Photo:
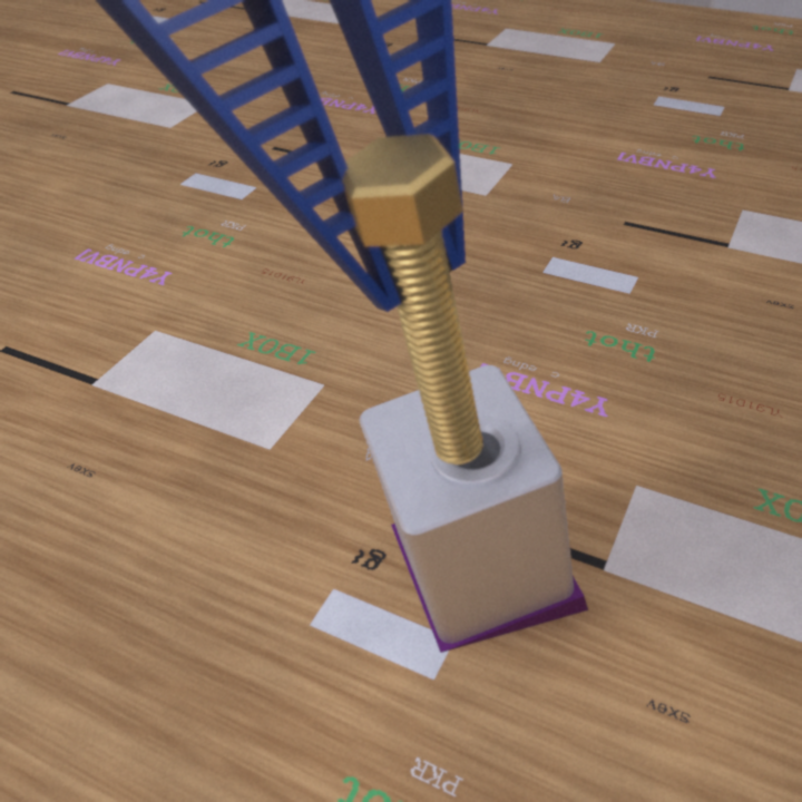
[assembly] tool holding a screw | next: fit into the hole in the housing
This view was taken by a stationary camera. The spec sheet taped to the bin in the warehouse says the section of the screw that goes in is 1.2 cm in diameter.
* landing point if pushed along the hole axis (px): (461, 456)
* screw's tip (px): (459, 446)
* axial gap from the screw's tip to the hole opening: 4 mm
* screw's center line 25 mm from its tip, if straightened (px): (441, 371)
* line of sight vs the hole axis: 42°
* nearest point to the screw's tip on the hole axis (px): (472, 436)
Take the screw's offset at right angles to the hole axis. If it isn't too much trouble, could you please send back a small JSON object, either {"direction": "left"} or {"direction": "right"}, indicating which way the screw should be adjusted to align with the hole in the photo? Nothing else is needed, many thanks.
{"direction": "right"}
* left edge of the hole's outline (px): (449, 452)
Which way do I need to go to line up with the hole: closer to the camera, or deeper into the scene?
Deeper into the scene.
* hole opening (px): (474, 446)
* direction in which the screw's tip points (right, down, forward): [0.20, 0.68, 0.70]
